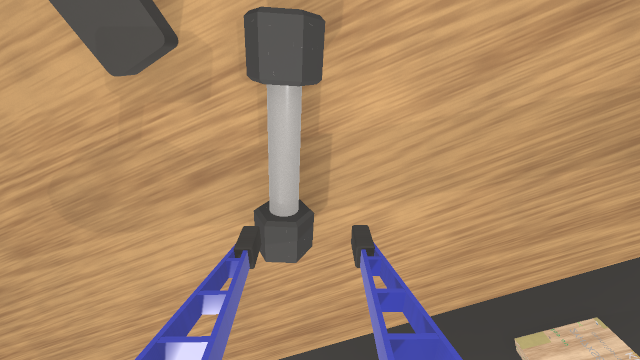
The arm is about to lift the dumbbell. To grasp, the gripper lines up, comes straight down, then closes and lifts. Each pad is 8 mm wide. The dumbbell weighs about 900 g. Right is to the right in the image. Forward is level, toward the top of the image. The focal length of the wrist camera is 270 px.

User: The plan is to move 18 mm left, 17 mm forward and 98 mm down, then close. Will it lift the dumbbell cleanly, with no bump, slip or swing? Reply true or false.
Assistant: true

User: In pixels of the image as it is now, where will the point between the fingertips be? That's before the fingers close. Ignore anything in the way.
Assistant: (286, 137)

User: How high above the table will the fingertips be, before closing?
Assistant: 19 mm
